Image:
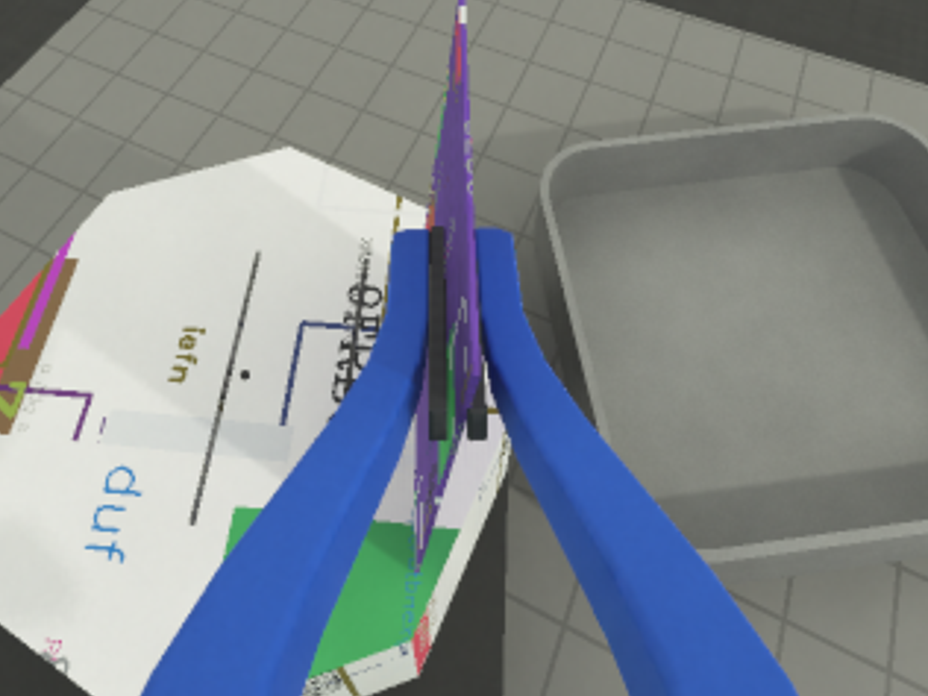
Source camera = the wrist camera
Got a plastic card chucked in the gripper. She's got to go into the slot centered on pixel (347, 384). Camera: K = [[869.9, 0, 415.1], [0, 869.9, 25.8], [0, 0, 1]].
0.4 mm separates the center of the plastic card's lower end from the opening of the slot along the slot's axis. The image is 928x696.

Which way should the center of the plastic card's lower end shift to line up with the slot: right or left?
left
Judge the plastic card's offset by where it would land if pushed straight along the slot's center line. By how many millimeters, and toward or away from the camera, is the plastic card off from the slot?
8 mm toward the camera.
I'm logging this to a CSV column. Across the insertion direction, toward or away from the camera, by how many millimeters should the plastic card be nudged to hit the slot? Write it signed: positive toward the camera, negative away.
-8
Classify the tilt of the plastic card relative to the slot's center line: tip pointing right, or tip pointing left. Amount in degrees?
5° left
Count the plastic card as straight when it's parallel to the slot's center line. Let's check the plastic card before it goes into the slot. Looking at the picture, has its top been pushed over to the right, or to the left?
Right
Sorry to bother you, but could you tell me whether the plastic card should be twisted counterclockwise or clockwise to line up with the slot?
Clockwise
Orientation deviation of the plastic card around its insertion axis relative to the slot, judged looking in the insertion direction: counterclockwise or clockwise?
counterclockwise
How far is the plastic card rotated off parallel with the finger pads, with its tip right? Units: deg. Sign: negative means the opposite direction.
-6
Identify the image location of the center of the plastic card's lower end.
[417, 410]
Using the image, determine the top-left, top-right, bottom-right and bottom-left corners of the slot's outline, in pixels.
[363, 264], [368, 264], [328, 532], [322, 531]
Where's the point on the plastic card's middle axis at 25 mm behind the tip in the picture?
[427, 357]
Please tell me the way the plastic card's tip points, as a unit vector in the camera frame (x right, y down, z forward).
[-0.07, 0.69, 0.72]
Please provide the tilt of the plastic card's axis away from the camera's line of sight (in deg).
20
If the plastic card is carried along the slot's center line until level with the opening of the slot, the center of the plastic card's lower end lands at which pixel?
[417, 411]
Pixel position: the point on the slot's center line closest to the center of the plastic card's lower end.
[347, 383]
